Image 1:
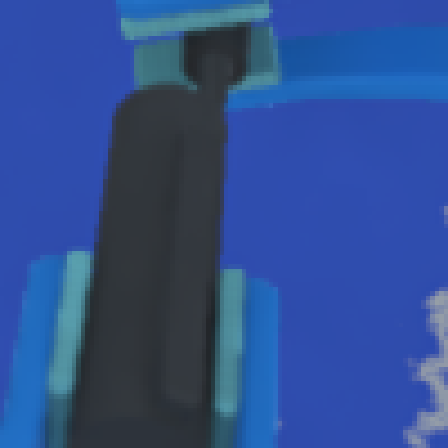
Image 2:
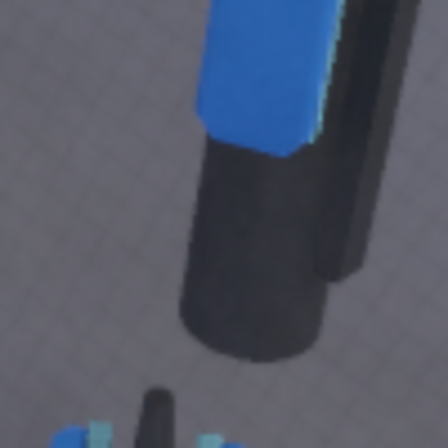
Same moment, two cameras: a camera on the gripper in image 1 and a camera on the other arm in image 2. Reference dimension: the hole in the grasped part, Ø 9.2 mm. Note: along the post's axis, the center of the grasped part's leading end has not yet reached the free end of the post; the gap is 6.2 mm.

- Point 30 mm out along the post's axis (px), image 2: (192, 62)
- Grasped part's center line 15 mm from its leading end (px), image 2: (278, 158)
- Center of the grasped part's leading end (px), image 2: (249, 320)
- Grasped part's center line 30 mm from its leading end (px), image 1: (146, 363)

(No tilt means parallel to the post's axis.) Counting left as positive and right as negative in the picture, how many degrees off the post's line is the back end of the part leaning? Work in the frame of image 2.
-3°

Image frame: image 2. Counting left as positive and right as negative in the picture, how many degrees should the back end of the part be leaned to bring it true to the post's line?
3°
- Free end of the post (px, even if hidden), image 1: (211, 128)
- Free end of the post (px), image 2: (158, 396)

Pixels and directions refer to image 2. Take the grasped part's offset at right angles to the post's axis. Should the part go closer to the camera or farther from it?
Closer

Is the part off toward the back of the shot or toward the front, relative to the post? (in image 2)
Toward the back
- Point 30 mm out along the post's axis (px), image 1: (197, 363)
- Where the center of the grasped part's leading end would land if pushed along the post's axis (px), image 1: (173, 83)
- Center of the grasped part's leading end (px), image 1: (170, 125)
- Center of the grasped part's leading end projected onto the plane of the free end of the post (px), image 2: (241, 383)

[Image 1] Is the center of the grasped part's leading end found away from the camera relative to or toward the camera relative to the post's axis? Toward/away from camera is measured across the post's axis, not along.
Toward

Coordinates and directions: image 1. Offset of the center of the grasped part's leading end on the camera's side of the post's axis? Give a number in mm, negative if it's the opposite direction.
6
